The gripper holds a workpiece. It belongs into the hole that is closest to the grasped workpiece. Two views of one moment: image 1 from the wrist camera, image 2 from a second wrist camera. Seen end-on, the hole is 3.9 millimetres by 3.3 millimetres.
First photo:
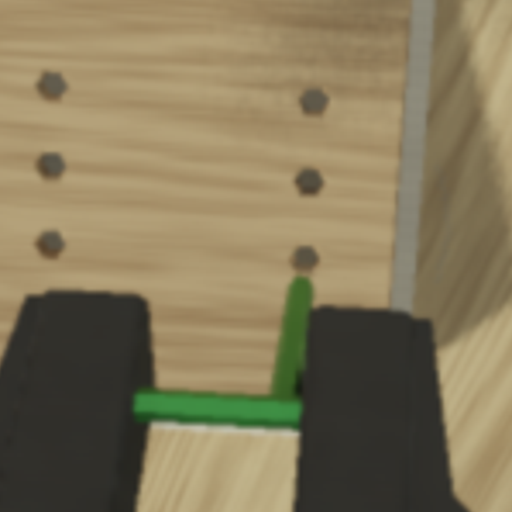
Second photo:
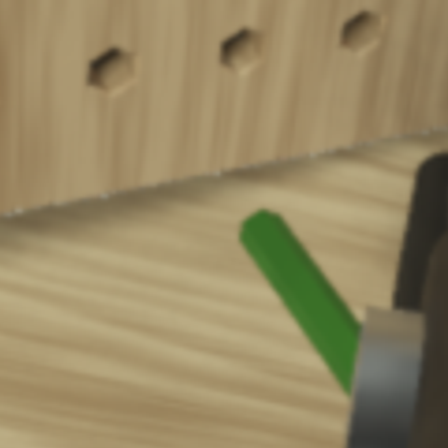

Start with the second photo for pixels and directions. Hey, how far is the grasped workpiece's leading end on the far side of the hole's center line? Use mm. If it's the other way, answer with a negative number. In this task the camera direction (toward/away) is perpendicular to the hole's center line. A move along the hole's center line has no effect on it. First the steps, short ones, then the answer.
The second photo: tip at (258,225), hole at (113,72)
The first photo: tip at (301,286), hole at (305,259)
Let g be the gap along the axis, d the offset away from the second photo's camera, and s the offset to the right in the second photo
s ≈ 2.0 mm
In the second photo it looks 13.1 mm out along the axis: 0.63 g + 0.77 d - 0.01 s = 13.1
In the first photo it looks 3.1 mm out along the axis: 0.29 g - 0.57 d - 0.77 s = 3.1
Solving: g = 19.0 mm, d = 1.5 mm
Final answer: 1.5

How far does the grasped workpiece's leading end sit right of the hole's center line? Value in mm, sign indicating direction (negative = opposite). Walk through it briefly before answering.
Tip at (258,225), hole at (113,72)
Gap along the axis ≈ 19.0 mm
Pushed straight in, it lands at (145,68)
Its miss has a component of 28.5 px right
Scale that way ≈ 14.19 px/mm
Offset = 28.5 / 14.19 = 2.0 mm
Final answer: 2.0
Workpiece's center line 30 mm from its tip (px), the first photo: (287,383)
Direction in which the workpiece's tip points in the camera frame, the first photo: [-0.01, -0.26, 0.97]
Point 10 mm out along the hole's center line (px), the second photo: (167,151)
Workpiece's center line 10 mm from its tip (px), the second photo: (328,323)
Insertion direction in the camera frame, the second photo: [-0.52, -0.56, 0.65]
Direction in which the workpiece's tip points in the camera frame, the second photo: [-0.52, -0.56, 0.65]
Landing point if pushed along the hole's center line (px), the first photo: (308,241)

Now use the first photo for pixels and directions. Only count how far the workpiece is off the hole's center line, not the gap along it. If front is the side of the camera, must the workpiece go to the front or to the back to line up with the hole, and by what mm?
To the back, 2.4 mm.

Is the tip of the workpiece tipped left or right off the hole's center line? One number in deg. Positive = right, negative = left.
0
